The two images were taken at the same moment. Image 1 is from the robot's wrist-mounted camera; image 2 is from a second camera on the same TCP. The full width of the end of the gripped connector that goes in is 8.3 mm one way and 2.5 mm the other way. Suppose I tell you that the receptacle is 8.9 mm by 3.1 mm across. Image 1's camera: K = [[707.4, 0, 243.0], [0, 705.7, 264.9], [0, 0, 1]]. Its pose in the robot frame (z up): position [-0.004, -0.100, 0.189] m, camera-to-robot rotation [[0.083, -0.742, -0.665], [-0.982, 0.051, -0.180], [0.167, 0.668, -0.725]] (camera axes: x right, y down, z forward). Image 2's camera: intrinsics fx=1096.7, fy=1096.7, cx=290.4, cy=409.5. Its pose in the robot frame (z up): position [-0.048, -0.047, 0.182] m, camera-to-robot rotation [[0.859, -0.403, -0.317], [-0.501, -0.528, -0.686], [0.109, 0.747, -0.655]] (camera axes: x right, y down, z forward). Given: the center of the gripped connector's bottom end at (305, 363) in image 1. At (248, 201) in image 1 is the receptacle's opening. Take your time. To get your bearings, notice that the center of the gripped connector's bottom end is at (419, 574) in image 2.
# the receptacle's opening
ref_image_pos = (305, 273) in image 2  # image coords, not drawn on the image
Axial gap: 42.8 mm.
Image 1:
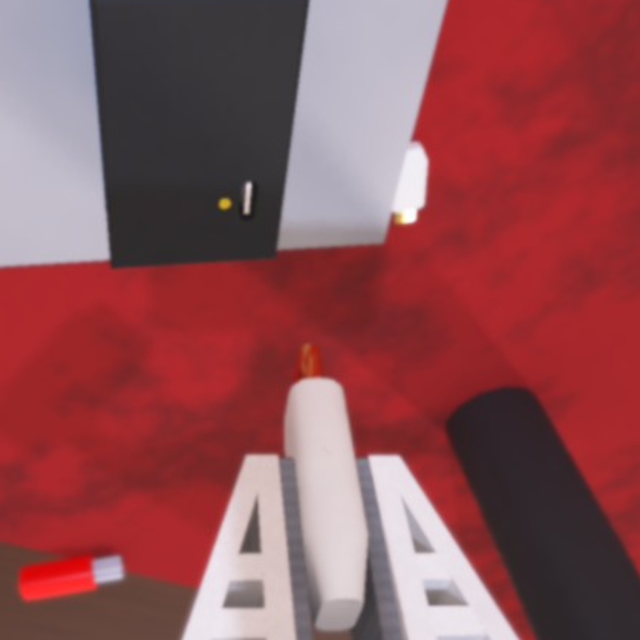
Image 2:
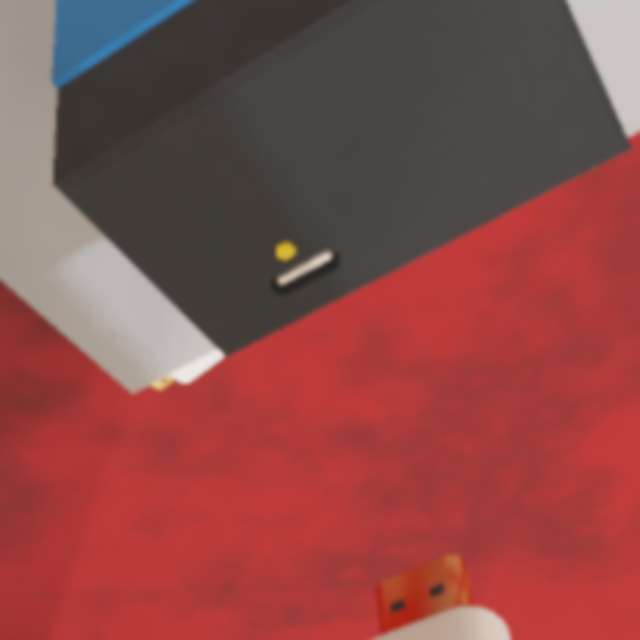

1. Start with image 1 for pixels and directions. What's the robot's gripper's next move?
Tilt the gripped connector's tail end 7 degrees right, pivoting on its tip. Move the gripped connector 1.4 mm left and 5.5 mm farther from the camera. Then push it straight in.
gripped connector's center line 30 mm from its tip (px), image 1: (336, 596)
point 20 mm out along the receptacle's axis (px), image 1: (270, 276)
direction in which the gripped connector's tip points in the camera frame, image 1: [-0.04, -0.67, 0.74]
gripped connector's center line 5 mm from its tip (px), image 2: (426, 622)
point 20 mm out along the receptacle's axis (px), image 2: (328, 405)
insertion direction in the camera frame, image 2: [-0.11, -0.75, 0.66]
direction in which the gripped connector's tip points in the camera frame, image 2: [-0.04, -0.67, 0.74]
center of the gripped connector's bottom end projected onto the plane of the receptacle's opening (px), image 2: (347, 248)
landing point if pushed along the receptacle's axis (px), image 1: (249, 175)
